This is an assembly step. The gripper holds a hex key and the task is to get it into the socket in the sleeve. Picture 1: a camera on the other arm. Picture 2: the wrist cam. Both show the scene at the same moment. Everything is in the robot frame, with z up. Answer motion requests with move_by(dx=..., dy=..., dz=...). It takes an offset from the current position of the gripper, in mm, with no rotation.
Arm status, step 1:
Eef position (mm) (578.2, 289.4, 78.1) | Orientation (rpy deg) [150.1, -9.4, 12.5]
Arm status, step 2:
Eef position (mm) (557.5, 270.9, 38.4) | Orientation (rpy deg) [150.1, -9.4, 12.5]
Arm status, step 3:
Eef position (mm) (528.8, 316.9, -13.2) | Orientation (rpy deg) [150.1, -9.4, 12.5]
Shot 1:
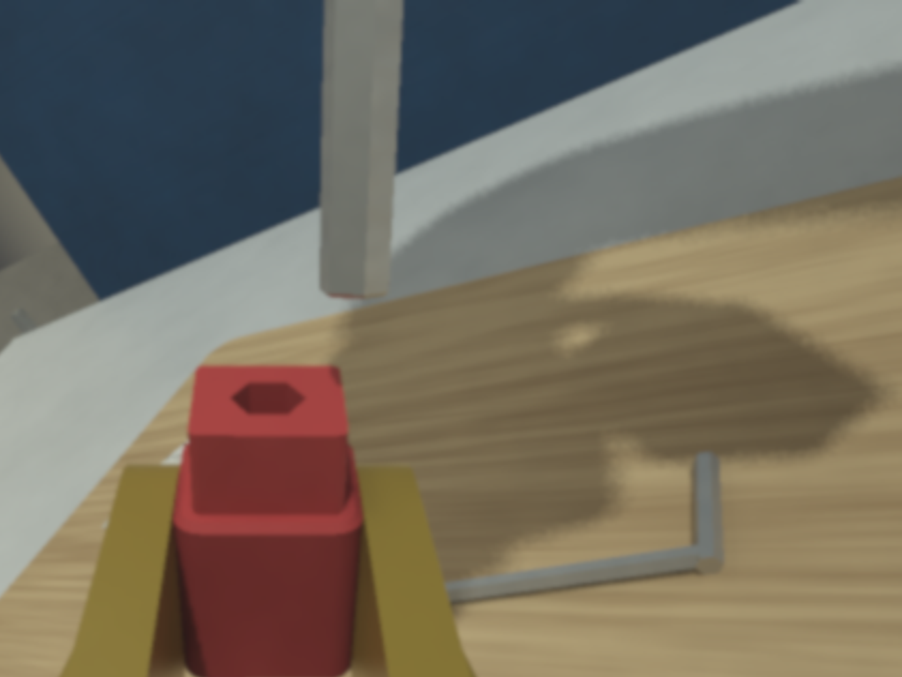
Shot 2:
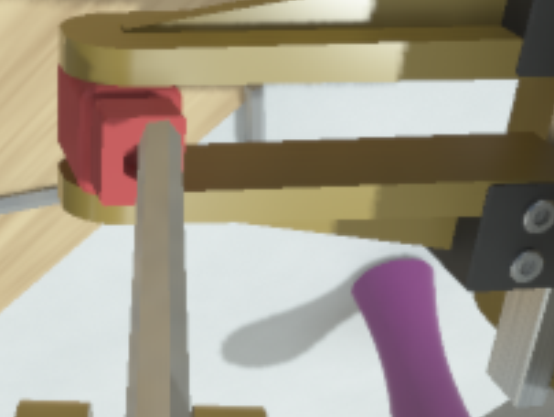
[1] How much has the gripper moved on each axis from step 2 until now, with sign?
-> (-28.7, 46.0, -51.6)
